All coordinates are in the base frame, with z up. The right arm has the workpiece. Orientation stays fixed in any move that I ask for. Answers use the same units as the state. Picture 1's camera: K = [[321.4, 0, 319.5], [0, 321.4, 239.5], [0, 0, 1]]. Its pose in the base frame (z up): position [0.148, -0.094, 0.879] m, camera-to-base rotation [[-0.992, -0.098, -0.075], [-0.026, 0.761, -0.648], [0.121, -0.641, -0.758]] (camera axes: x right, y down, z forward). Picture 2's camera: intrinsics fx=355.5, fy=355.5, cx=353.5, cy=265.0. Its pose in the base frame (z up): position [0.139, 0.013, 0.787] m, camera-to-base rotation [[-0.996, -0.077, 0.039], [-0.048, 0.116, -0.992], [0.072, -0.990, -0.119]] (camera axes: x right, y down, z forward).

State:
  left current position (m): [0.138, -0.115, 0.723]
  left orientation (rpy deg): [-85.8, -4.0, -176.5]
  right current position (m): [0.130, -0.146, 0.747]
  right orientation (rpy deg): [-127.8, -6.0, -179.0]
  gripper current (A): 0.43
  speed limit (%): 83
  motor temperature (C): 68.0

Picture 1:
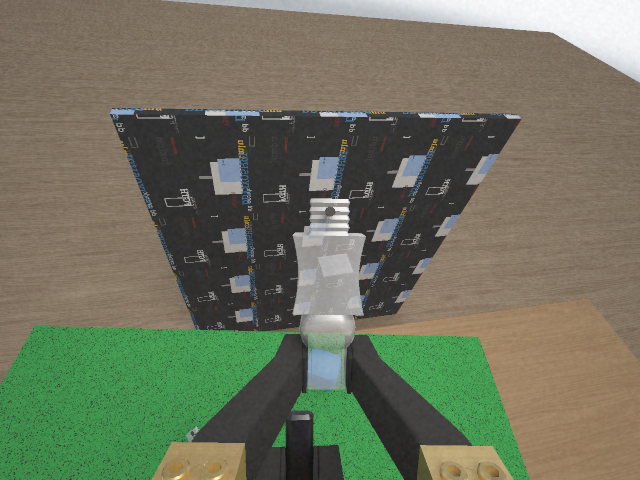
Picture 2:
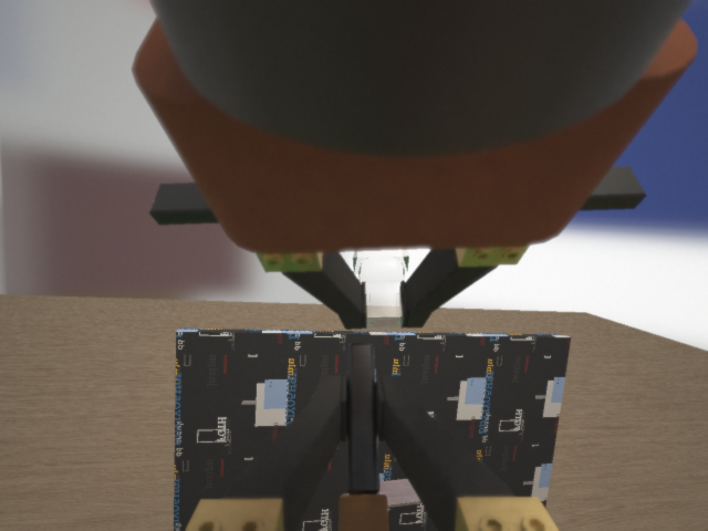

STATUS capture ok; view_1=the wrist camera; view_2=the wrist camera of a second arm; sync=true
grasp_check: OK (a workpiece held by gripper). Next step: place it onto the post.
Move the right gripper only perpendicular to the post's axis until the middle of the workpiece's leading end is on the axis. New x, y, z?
[0.140, -0.143, 0.748]
